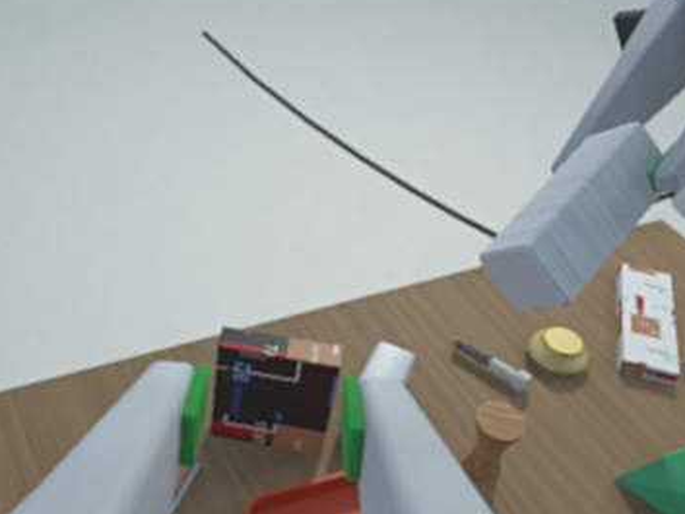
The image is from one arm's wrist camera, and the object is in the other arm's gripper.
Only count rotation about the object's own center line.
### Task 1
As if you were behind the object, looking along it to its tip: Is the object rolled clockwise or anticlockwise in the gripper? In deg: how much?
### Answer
clockwise, 19 degrees

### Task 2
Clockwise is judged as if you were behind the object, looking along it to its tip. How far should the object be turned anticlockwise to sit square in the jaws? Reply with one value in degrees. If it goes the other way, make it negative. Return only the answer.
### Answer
19

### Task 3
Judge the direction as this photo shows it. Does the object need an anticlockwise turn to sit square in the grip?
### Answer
no
